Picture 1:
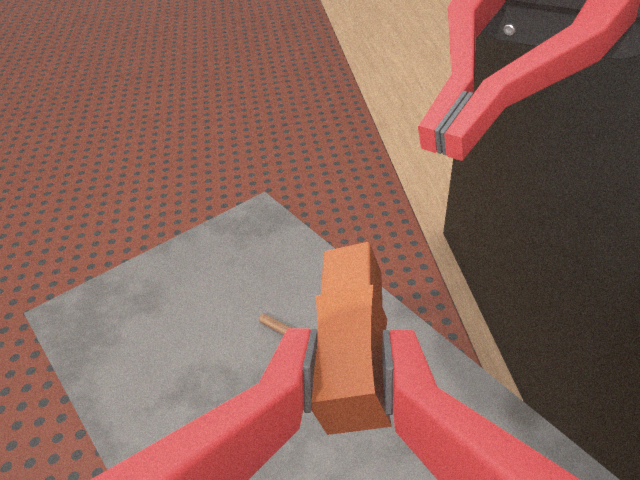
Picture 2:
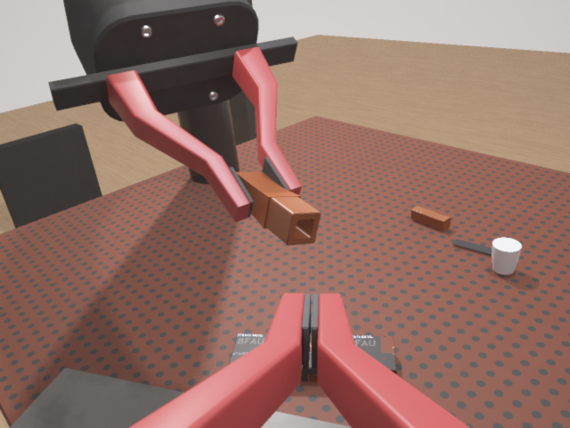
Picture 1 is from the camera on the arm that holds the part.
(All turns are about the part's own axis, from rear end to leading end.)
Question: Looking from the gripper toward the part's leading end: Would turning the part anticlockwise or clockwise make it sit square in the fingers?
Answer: Clockwise
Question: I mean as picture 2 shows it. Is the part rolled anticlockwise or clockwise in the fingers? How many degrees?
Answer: 17° clockwise
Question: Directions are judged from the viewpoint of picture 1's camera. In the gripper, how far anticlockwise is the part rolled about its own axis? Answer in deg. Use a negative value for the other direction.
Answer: 17
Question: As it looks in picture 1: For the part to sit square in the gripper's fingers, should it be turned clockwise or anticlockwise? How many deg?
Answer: 17° clockwise
